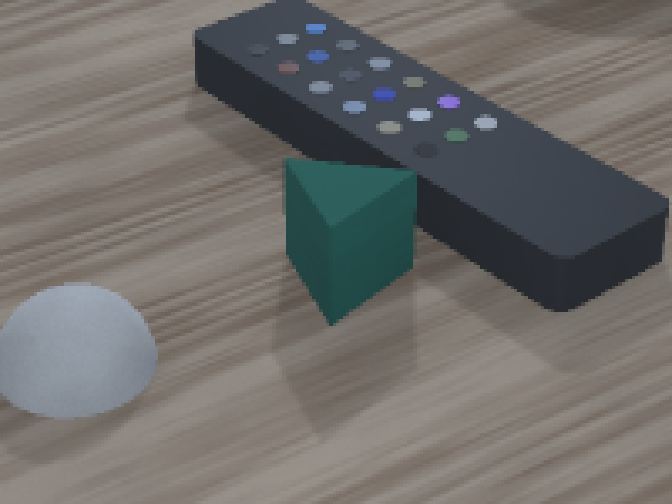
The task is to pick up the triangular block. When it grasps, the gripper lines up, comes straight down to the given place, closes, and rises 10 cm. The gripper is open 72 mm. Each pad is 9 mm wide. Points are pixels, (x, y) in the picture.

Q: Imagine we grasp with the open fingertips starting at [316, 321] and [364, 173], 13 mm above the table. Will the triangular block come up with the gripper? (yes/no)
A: yes
